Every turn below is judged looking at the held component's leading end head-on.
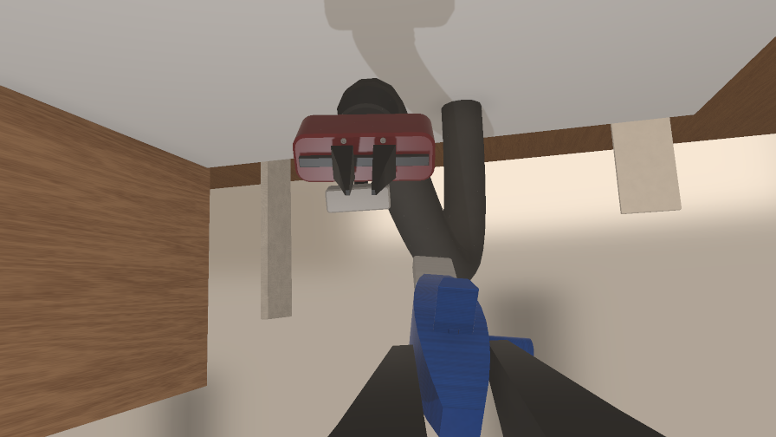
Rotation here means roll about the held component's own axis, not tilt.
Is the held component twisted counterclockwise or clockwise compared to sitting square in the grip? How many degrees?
counterclockwise, 7°
